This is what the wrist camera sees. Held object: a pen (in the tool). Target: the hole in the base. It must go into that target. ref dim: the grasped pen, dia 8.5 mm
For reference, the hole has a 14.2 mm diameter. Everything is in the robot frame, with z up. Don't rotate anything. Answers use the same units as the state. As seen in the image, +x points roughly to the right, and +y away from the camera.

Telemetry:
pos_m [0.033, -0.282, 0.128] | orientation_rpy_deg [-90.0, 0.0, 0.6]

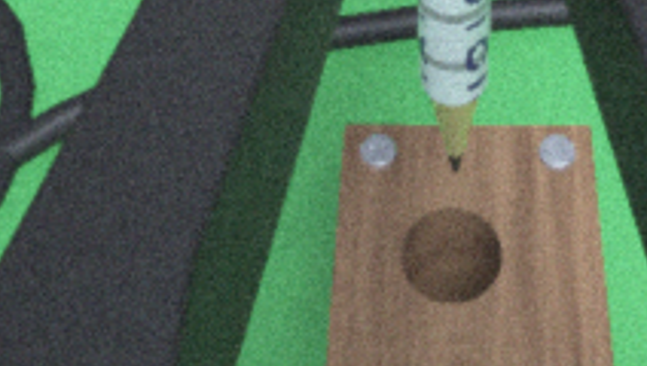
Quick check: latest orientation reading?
[-90.0, 0.0, 0.6]
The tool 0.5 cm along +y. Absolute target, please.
[0.033, -0.277, 0.128]
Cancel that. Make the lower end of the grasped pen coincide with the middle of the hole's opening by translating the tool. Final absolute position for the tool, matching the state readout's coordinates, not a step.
[0.032, -0.283, 0.110]
